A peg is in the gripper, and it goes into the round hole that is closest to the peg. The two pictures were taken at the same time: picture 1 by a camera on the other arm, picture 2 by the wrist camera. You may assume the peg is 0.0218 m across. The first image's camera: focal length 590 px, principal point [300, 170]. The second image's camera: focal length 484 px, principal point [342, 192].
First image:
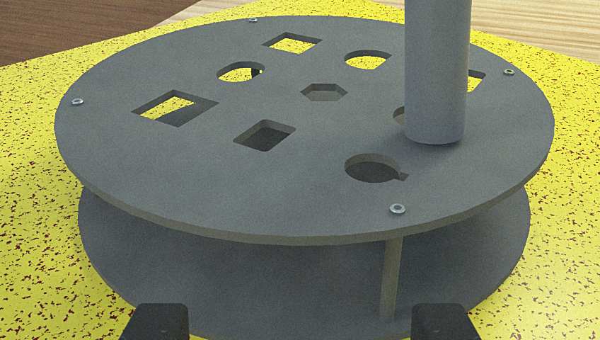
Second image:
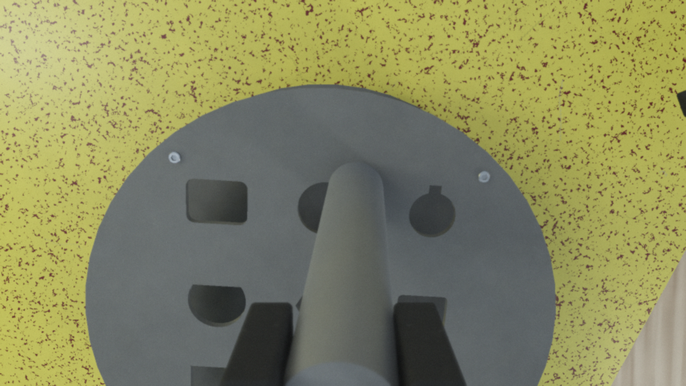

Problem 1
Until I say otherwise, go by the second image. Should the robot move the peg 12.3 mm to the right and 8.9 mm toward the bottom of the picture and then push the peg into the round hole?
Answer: Not yet. That move goes the wrong way. Swing the peg's tail end 3 degrees to the right and 7 degrees toward the top of the picture, pivoting on its tip. Shift the peg 12.3 mm to the left and 8.9 mm toward the bottom of the picture. Then guide it straight in.
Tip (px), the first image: [434, 132]
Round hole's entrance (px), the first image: [421, 116]
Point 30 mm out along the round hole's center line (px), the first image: [430, 42]
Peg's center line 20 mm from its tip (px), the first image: [435, 79]
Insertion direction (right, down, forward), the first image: [0.00, 0.85, 0.53]
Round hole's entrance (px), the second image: [324, 208]
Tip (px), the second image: [355, 188]
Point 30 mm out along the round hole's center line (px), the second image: [321, 233]
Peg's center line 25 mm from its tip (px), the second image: [353, 213]
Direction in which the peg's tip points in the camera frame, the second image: [0.05, -0.36, 0.93]
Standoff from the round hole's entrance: 1.5 mm
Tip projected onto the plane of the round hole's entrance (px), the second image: [355, 187]
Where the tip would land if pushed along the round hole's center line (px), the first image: [434, 135]
